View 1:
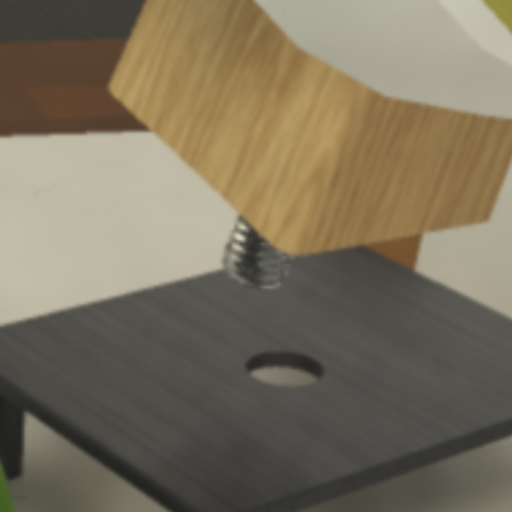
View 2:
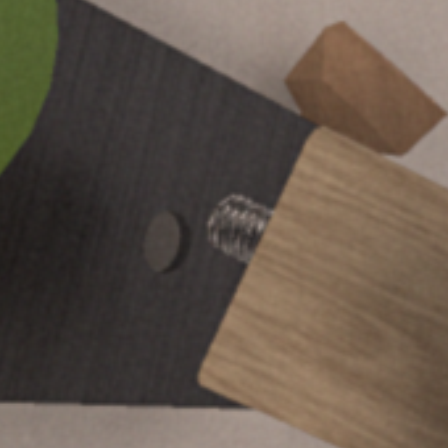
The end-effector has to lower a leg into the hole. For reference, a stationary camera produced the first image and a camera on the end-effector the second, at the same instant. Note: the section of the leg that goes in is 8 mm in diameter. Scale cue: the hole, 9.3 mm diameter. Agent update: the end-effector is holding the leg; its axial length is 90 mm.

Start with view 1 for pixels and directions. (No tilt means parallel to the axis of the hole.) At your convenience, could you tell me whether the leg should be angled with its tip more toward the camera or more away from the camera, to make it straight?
Toward
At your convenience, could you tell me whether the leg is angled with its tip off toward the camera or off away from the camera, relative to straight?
Away
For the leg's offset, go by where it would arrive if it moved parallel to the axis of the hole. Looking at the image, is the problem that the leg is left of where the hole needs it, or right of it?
It's left of it.
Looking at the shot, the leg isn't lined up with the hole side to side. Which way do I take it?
Right
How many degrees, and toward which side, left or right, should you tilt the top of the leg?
15 degrees, left
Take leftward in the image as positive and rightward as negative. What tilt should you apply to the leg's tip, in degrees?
-15°
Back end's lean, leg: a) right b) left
a
